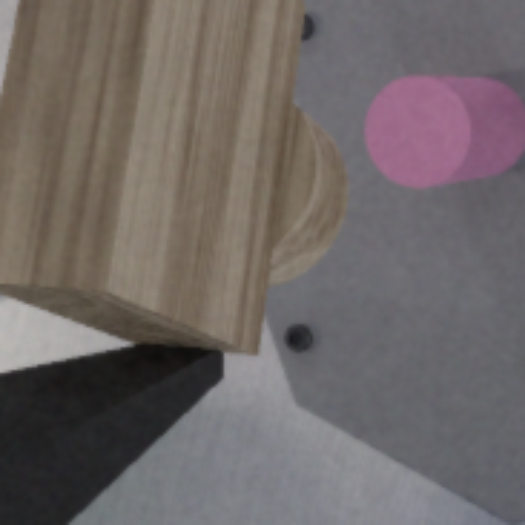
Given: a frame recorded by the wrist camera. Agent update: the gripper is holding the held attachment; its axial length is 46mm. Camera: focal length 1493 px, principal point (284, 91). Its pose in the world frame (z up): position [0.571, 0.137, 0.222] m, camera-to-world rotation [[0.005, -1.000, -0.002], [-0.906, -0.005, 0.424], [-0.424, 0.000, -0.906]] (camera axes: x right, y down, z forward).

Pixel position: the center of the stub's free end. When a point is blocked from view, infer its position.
(416, 131)
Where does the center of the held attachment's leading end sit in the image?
(261, 197)
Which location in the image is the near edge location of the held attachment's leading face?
(349, 191)
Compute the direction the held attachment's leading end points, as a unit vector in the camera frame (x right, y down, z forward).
[0.35, 0.31, 0.88]
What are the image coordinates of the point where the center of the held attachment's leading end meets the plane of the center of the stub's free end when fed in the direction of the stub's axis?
(355, 184)
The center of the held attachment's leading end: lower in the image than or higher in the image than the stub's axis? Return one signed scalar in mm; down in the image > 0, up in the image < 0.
6.0
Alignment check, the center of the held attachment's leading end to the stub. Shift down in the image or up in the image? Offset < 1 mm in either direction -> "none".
Up
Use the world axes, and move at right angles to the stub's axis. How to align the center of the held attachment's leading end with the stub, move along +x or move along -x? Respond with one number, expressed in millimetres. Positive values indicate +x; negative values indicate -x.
7.1
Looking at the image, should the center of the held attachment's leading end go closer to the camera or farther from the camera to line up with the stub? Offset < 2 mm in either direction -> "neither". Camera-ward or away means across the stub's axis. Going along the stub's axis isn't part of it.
Closer
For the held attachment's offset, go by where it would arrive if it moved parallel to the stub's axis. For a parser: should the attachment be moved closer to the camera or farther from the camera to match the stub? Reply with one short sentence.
It should be moved closer to the camera.
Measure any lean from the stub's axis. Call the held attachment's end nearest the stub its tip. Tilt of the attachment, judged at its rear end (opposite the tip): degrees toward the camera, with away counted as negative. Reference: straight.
6°
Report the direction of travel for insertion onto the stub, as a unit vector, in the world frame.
[0.00, 0.00, -1.00]
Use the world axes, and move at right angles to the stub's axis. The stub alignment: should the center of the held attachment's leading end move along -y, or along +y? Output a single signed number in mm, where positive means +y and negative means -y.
-8.6
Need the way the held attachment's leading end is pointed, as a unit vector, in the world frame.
[-0.31, 0.05, -0.95]
